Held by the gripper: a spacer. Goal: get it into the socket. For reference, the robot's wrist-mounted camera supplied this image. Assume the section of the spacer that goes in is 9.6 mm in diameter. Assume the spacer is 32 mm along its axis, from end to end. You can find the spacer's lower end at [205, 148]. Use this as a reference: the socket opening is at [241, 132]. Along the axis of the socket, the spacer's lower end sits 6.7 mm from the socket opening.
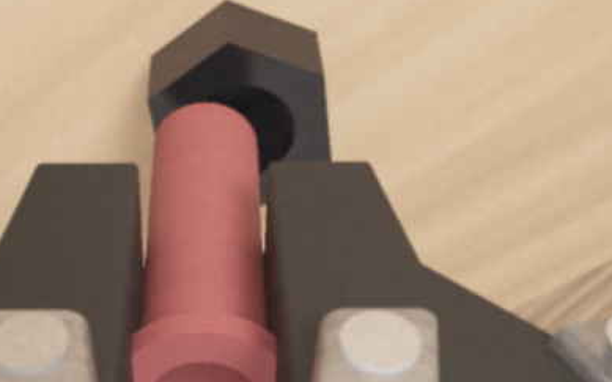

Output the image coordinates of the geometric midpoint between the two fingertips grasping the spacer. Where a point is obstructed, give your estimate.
[203, 240]

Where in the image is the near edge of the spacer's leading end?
[203, 103]

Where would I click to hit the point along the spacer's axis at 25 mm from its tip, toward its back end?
[203, 334]

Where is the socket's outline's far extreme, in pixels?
[242, 176]

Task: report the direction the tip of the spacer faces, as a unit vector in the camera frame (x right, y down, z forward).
[0.01, -0.67, 0.75]

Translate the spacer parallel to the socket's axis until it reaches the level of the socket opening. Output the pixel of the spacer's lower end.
[205, 110]

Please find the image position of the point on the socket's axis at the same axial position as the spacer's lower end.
[243, 170]

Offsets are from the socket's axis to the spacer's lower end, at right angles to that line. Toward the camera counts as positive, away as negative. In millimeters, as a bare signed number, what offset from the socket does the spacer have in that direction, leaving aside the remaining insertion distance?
3

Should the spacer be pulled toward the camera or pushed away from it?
pushed

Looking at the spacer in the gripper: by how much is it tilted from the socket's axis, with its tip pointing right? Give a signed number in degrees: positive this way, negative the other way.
0
